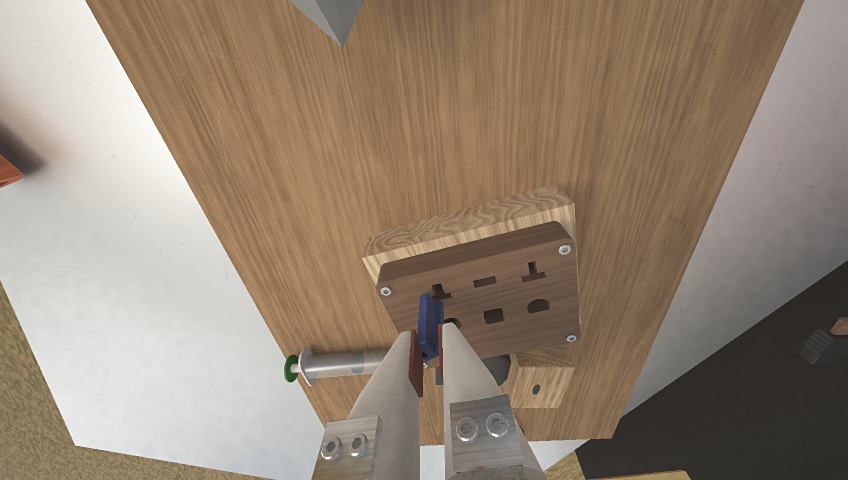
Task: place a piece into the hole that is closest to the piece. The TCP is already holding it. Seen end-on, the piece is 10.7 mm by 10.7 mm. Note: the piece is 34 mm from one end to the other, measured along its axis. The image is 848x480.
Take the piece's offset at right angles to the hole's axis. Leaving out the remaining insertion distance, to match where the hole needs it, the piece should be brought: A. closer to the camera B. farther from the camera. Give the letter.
A
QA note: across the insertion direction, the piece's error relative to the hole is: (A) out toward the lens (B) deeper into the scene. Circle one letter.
B
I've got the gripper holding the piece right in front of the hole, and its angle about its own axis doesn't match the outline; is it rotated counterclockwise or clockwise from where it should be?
It's rotated 19° counterclockwise from where it should be.
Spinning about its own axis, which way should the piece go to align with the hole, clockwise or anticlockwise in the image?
It should go clockwise.
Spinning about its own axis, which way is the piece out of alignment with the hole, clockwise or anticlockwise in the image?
It's out anticlockwise.
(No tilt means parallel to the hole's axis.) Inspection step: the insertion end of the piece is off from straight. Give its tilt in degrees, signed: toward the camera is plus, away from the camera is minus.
-4°
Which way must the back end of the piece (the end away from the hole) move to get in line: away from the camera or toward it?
Away from the camera
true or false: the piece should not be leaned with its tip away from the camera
true
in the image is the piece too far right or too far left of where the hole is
too far left
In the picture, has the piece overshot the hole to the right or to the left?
It has overshot to the left.
